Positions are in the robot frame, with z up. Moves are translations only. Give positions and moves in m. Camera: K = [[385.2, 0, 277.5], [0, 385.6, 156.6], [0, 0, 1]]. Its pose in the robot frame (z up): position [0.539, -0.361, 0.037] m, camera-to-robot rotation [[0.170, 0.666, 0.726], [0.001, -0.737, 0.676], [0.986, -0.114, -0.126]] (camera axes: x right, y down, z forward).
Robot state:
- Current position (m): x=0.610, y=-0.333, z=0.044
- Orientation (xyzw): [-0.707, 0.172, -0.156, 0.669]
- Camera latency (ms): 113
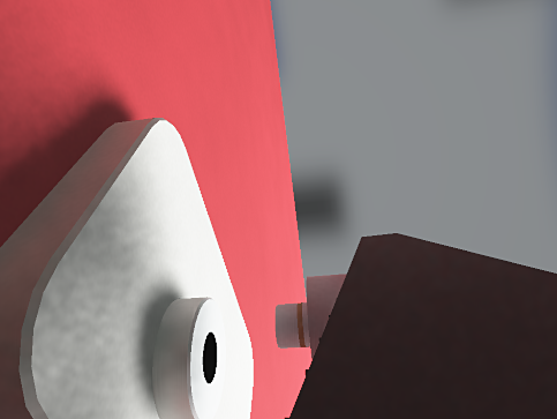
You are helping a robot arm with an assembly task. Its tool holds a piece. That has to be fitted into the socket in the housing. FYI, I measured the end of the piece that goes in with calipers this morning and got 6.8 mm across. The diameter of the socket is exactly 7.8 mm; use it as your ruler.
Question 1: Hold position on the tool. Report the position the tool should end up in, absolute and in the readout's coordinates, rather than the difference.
x=0.610, y=-0.333, z=0.044
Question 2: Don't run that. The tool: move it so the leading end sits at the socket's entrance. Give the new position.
x=0.611, y=-0.337, z=0.032
